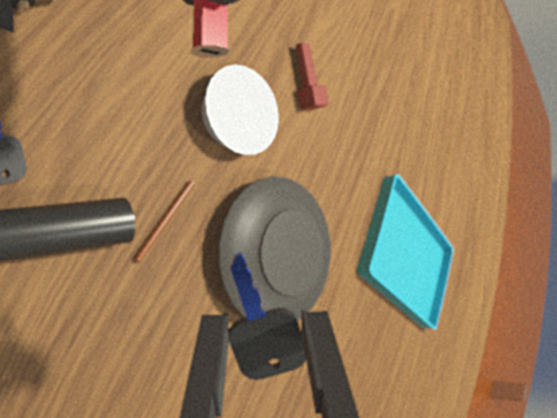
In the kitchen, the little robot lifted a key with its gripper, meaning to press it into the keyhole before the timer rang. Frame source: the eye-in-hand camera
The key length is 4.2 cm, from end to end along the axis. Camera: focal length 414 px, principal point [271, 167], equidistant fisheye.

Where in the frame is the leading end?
[238, 254]

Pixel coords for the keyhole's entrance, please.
[209, 51]

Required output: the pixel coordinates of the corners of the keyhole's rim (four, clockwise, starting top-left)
[197, 51], [203, 47], [222, 52], [216, 55]

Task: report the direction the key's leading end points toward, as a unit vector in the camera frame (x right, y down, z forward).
[-0.27, -0.95, -0.13]

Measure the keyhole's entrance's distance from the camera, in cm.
13.6 cm

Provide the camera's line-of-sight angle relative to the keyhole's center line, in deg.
70.0

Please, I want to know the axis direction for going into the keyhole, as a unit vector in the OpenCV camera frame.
[-0.03, -1.00, 0.07]

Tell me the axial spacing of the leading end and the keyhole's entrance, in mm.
63.1

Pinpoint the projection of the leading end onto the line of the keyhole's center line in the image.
[213, 250]

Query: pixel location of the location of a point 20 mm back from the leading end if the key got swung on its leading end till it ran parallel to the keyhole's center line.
[240, 321]

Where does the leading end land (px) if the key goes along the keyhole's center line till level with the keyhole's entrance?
[233, 39]

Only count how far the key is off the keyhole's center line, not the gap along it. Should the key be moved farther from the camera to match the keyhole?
Yes

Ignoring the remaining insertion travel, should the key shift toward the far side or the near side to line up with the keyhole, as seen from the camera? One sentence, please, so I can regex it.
It should shift toward the far side.

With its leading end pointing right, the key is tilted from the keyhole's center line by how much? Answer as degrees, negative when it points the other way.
-15.2

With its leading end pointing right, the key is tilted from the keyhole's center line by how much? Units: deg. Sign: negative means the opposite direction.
-15.2

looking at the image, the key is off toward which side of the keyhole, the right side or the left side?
the right side

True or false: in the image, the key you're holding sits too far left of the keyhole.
False

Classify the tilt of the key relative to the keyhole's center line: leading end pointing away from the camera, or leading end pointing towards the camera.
towards

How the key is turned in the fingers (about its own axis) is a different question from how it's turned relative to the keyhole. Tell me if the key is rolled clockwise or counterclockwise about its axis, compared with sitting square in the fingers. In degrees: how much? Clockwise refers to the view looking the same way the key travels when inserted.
Unclear from this view: probably between 22.0° clockwise and 6.0° counterclockwise. A closer look or another angle would help.

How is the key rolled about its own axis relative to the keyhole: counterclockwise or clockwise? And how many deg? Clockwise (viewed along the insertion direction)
Hard to tell from this view: somewhere between 15.0° counterclockwise and 43.0° counterclockwise. I'd look again from closer, or from another side.

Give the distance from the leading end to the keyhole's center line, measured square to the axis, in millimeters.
12.4
